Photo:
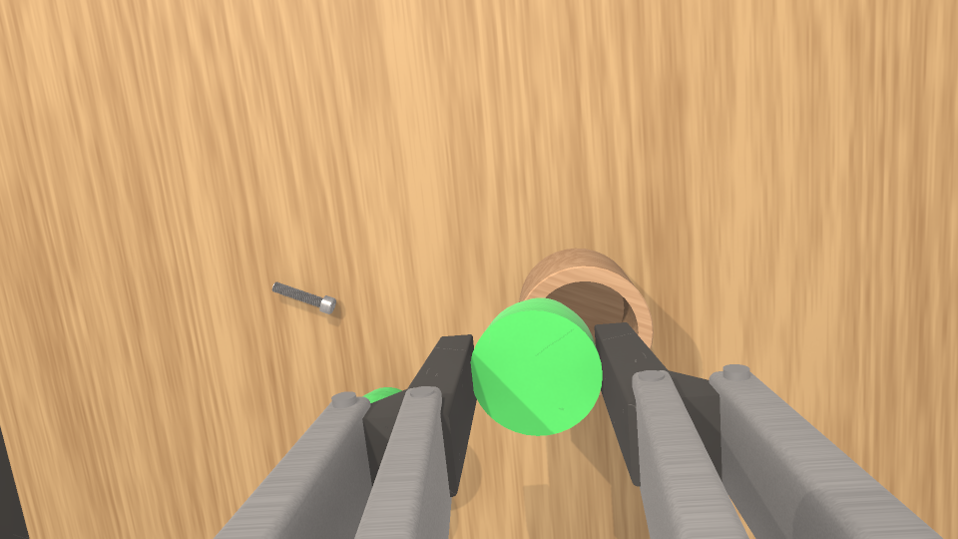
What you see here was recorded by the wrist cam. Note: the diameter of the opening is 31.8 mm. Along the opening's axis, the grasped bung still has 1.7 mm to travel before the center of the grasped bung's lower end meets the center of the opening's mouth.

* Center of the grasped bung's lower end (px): [541, 337]
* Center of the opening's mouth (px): [583, 333]
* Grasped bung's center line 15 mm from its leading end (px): [538, 354]
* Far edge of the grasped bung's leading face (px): [546, 376]
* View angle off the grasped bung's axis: 18°
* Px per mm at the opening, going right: 3.4
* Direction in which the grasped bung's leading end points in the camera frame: [0.14, -0.19, 0.97]
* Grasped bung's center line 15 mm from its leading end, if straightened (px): [541, 354]
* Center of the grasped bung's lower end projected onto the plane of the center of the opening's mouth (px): [541, 336]
